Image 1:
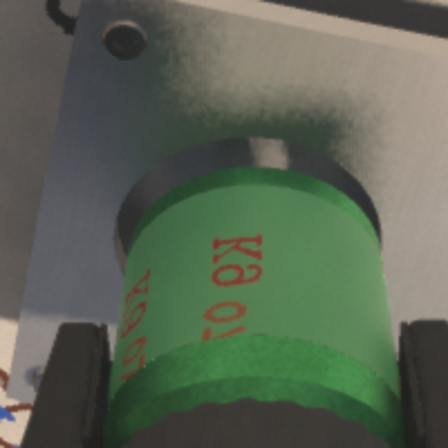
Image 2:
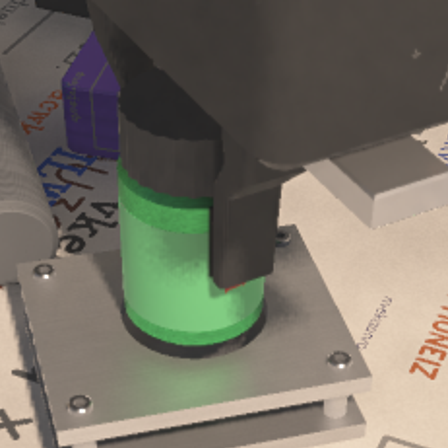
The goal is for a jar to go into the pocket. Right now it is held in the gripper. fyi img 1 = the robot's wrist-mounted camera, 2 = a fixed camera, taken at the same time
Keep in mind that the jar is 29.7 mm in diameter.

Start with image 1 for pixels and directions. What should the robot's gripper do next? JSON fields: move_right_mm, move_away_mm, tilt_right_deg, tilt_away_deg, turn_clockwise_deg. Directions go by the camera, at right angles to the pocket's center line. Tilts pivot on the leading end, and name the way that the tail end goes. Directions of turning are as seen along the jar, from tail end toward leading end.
{"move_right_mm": -0.8, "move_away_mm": -0.5, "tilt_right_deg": 0, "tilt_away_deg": 0, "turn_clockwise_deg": 0}
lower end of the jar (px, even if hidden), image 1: (254, 257)
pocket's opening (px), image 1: (247, 246)
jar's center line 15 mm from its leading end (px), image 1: (254, 343)
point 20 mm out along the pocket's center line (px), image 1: (248, 362)
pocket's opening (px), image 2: (194, 309)
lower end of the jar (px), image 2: (194, 307)
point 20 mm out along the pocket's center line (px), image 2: (193, 233)
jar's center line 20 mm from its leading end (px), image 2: (193, 229)
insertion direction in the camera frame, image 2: [-0.04, 0.69, 0.73]
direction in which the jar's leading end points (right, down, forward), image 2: [-0.05, 0.69, 0.72]
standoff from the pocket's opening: 1.5 mm
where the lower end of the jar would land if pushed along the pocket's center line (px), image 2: (194, 312)
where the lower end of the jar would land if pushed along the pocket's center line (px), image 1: (254, 249)
